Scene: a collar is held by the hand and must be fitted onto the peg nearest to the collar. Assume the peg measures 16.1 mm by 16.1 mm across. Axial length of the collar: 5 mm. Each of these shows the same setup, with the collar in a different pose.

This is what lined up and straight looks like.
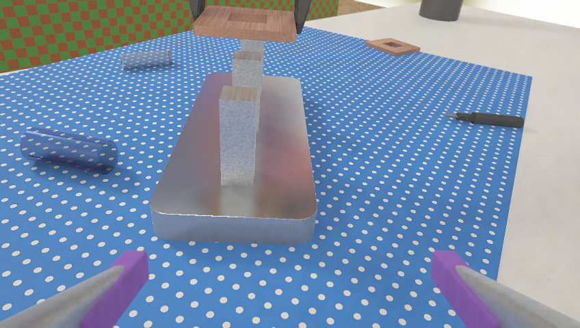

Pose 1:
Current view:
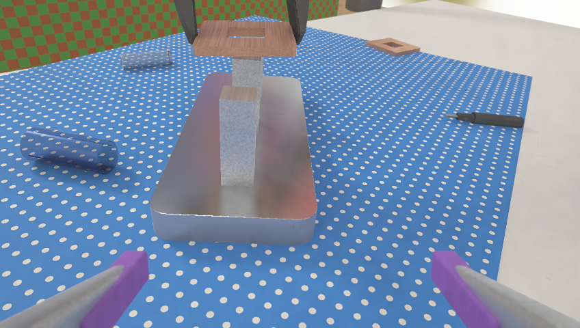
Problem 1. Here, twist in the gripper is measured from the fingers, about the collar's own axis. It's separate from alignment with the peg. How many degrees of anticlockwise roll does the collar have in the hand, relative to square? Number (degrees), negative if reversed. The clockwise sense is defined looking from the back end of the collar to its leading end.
-10.9

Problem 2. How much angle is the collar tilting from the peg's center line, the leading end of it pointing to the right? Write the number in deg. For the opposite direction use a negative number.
2.7

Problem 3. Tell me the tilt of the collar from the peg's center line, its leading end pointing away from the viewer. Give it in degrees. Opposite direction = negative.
0.8

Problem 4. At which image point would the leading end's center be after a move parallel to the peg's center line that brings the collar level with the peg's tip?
[246, 58]

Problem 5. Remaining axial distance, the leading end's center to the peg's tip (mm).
9.3 mm

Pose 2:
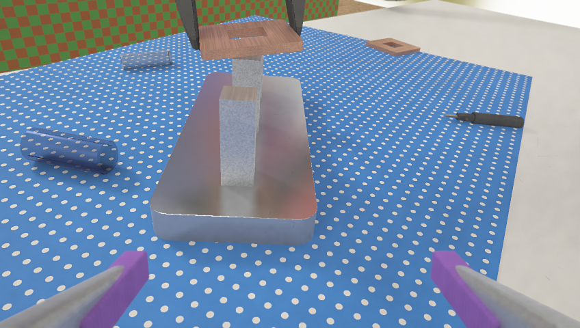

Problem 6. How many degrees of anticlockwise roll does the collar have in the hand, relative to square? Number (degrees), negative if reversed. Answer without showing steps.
1.7

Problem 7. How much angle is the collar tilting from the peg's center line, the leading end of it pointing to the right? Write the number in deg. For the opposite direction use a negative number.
6.3

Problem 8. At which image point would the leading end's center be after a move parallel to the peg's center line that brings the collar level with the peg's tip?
[247, 58]

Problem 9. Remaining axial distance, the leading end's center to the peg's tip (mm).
8.9 mm

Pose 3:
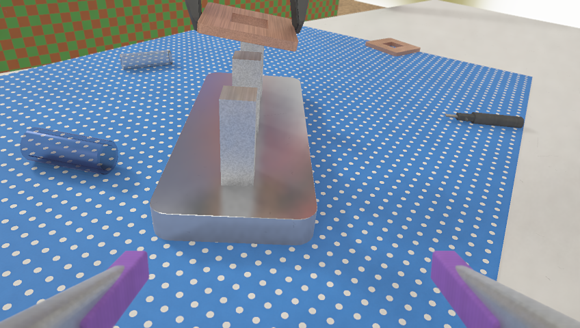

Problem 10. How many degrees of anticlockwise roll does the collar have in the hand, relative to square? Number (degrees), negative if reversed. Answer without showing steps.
-6.8

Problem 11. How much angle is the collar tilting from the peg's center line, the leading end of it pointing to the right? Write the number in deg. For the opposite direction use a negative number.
-7.5

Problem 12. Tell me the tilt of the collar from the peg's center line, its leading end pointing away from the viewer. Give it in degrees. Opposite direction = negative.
0.8

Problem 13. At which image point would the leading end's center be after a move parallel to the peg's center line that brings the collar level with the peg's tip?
[248, 54]

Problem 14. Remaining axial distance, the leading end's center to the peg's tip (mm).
13.8 mm

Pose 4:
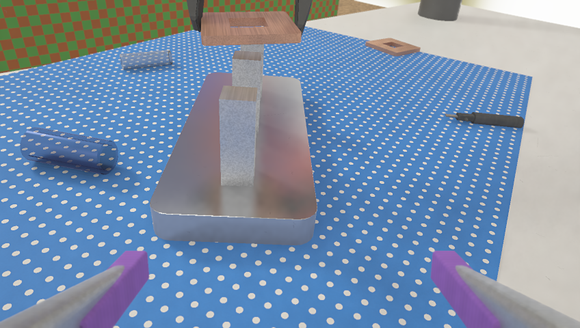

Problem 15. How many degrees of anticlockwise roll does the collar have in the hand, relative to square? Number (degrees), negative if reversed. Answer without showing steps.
9.1

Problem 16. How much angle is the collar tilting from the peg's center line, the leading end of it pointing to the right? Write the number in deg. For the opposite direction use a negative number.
3.2

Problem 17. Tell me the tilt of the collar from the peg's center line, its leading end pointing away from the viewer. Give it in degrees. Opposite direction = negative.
0.8

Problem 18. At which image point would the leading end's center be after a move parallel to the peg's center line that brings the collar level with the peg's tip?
[247, 53]

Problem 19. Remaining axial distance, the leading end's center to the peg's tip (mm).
12.7 mm

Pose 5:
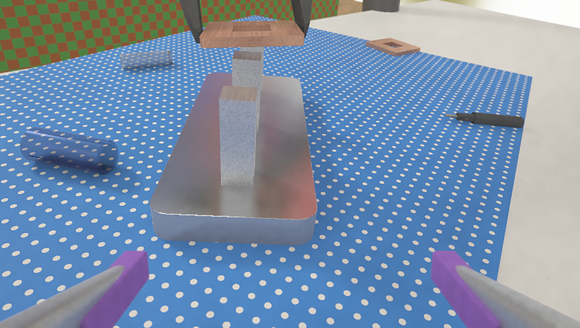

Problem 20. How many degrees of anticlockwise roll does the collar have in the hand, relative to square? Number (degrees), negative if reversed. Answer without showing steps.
-7.5

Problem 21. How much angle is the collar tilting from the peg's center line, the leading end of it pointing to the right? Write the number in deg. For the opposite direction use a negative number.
4.4

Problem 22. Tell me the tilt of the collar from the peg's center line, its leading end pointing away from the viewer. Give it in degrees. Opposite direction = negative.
-4.6

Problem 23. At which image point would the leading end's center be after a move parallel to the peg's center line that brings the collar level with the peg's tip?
[252, 58]

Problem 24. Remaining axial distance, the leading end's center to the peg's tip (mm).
11.6 mm
